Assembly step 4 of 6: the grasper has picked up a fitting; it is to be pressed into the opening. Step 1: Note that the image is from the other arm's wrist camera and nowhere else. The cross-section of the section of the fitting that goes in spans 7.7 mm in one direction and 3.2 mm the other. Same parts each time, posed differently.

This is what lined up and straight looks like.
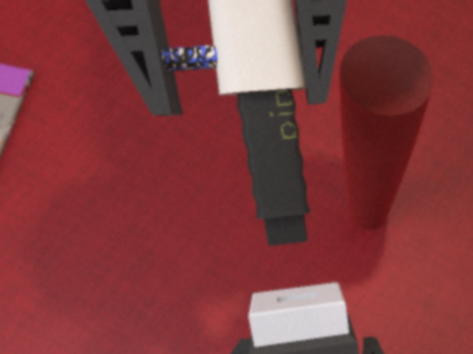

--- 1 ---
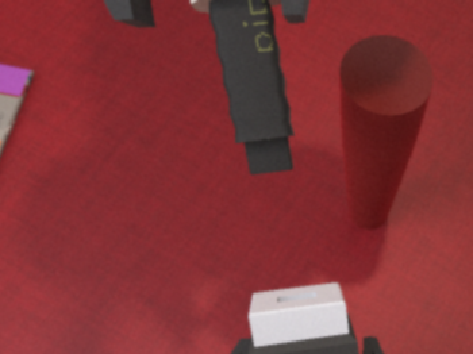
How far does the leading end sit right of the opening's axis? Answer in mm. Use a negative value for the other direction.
-0.9
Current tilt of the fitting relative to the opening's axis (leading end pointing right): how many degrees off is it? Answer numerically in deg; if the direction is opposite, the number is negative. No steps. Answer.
2
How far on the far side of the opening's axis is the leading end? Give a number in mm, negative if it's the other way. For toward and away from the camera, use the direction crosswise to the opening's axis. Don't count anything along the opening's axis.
-2.0

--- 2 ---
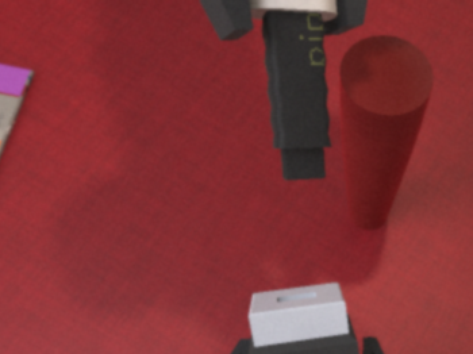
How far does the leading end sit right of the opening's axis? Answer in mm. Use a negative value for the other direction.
4.8
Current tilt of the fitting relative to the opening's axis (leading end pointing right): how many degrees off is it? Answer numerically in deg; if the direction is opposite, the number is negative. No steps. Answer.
-3

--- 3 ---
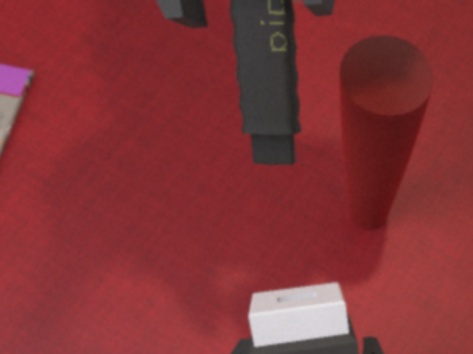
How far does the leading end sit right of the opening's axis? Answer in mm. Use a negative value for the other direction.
-0.2
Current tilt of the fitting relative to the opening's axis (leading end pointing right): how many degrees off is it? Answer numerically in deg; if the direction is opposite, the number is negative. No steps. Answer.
-4
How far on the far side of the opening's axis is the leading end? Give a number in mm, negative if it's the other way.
3.4

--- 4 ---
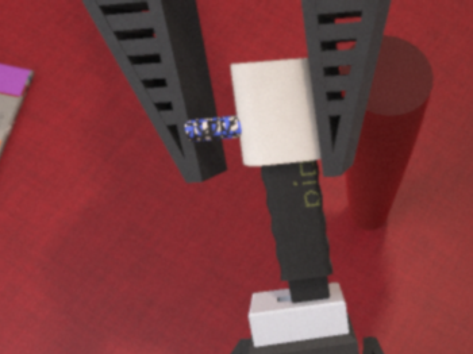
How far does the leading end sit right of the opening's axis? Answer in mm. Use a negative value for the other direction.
2.8
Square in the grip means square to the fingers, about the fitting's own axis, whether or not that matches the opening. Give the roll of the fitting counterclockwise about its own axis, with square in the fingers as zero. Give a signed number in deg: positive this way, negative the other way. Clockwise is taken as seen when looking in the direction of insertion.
15
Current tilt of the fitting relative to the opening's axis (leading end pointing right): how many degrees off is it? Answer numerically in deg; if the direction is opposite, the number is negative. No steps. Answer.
1
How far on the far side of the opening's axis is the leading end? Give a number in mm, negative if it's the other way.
-3.0

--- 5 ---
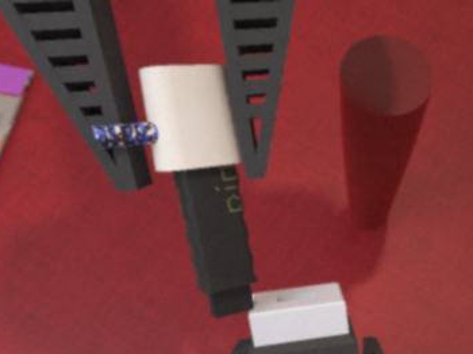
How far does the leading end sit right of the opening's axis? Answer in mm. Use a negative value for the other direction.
-12.6
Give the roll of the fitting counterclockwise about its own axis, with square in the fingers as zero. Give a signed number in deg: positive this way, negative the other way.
22
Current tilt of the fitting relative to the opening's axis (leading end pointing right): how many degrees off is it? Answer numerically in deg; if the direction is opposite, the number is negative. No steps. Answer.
0
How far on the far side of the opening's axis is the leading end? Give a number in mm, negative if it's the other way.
-3.5

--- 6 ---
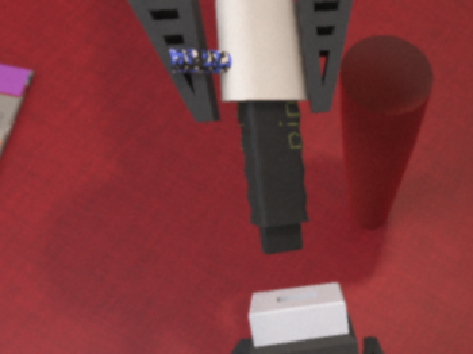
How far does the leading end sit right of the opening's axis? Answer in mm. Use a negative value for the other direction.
-1.3
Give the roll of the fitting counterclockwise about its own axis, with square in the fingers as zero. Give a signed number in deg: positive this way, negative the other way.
23
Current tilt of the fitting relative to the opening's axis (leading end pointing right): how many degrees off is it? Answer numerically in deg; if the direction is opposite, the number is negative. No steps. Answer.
-3

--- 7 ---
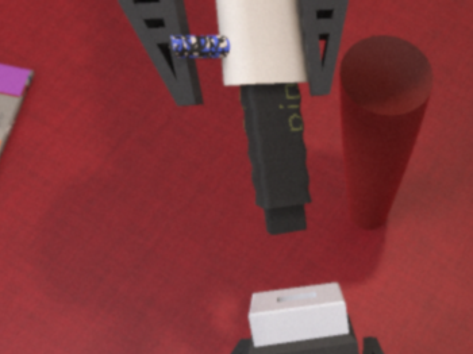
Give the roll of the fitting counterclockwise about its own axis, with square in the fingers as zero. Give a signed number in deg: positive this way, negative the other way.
18
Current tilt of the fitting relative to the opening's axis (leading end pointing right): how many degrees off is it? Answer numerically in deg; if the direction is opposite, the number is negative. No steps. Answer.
-2
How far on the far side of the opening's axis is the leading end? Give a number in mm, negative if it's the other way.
4.1
